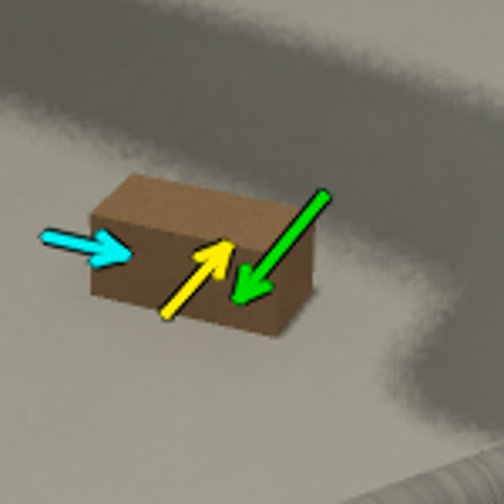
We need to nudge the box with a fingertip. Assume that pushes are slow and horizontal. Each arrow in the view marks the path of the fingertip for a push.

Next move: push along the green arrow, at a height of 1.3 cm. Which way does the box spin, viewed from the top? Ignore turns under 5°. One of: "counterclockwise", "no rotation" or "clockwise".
clockwise
